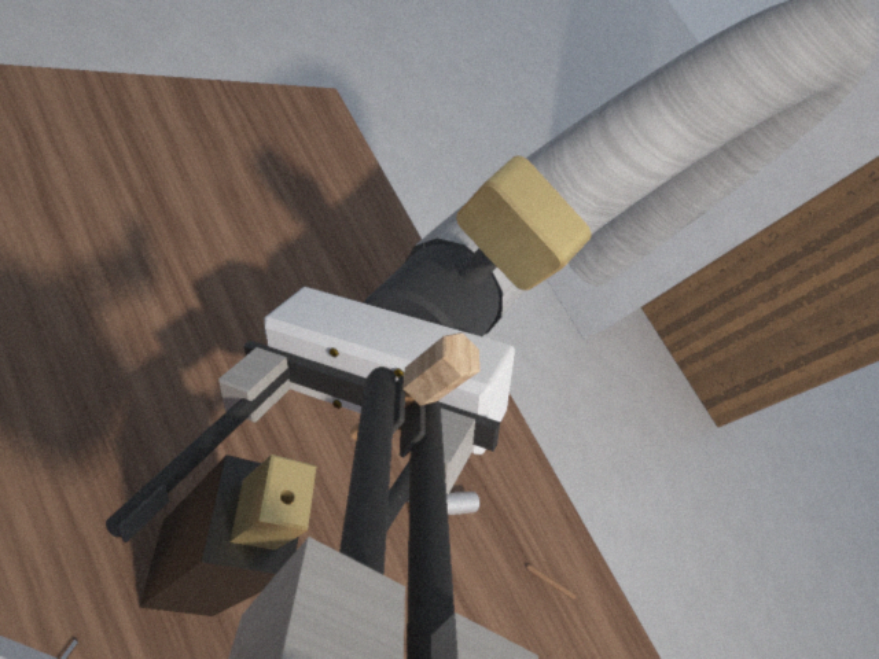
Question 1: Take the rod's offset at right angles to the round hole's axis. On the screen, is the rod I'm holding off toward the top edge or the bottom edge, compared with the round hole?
top
